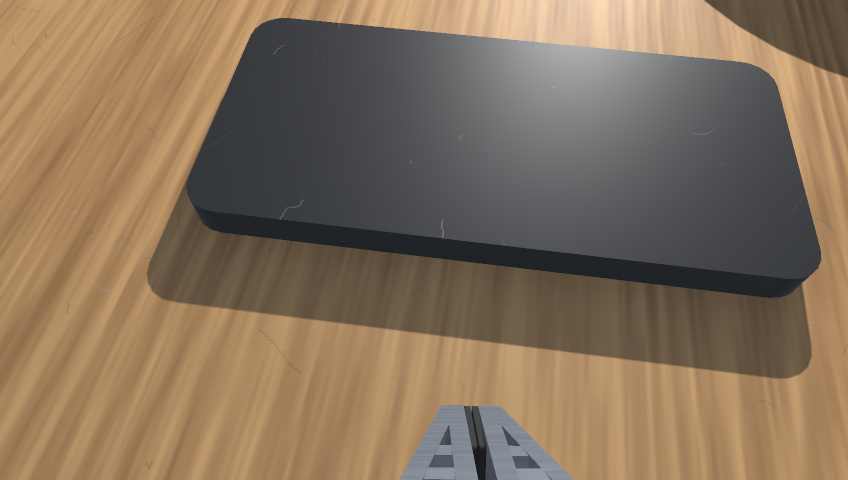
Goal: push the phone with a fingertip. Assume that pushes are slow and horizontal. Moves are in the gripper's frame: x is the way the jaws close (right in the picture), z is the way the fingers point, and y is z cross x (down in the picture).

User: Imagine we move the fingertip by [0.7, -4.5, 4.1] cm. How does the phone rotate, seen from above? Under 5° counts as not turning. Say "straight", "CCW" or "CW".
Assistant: straight
